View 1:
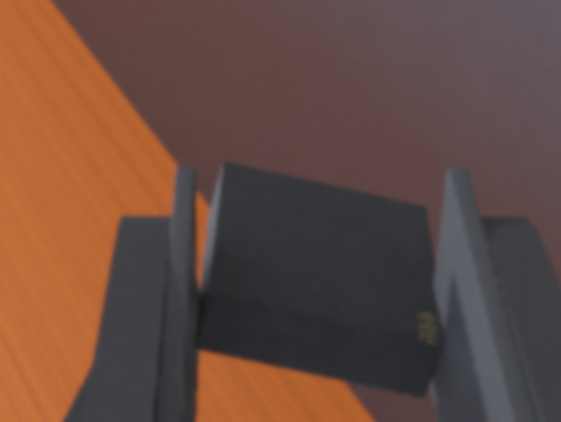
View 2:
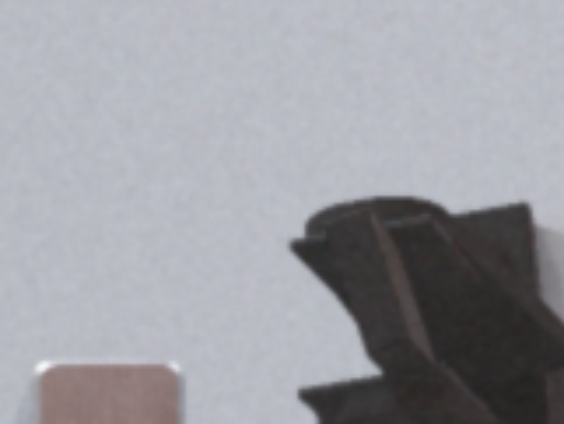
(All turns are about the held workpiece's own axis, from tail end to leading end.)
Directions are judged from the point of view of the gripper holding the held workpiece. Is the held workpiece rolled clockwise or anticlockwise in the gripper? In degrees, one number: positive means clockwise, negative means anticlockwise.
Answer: 13
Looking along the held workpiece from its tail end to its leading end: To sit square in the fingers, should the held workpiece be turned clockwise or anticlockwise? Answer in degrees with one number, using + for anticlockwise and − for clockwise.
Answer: 13
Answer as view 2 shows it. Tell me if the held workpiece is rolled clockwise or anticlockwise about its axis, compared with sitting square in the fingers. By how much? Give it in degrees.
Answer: 13 degrees anticlockwise
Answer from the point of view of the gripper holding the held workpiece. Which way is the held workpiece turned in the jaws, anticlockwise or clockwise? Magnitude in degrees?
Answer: 13 degrees clockwise
